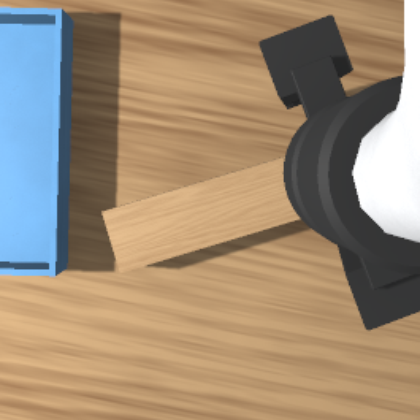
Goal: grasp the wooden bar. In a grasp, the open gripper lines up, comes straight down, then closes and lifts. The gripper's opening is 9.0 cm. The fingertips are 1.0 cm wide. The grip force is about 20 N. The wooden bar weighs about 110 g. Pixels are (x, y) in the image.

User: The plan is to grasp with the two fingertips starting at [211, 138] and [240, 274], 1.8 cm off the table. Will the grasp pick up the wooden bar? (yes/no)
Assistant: yes
